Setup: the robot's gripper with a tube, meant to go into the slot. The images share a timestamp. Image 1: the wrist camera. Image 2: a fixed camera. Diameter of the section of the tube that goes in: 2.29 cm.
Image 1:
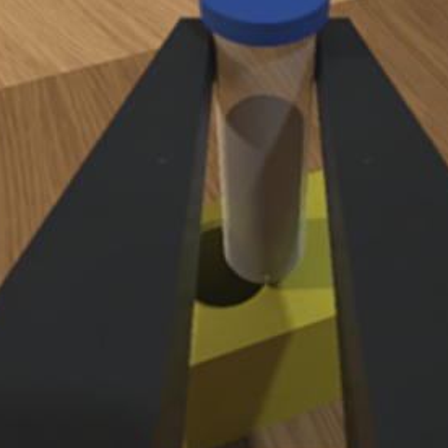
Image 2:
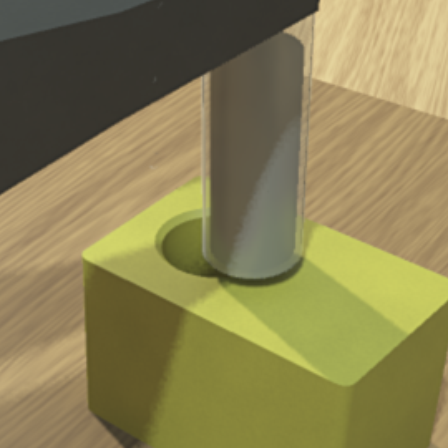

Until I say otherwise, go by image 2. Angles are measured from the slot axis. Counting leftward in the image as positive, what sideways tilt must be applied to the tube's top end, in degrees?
-2°
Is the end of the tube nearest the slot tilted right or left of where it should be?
right
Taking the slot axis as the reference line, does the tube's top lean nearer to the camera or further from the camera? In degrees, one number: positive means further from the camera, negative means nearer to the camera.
-1
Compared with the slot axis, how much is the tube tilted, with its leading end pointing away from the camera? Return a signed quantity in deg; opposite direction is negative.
1
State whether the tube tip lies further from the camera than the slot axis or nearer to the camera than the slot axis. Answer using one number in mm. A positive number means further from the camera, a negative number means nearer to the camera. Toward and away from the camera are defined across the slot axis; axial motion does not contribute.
-8.0
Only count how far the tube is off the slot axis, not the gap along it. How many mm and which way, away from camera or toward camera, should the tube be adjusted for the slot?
8.0 mm away from the camera.
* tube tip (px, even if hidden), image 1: (264, 247)
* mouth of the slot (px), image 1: (225, 261)
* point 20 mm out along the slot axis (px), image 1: (222, 215)
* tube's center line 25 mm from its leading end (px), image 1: (264, 192)
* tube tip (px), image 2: (252, 251)
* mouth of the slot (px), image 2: (216, 241)
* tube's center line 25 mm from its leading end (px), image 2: (254, 159)
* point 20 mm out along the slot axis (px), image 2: (219, 169)
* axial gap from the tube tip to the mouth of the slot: 3.1 mm
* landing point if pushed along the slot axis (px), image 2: (251, 262)
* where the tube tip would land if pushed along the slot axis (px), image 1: (264, 254)
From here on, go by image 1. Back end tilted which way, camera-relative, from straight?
Toward the camera.
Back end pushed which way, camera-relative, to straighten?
Away from the camera.
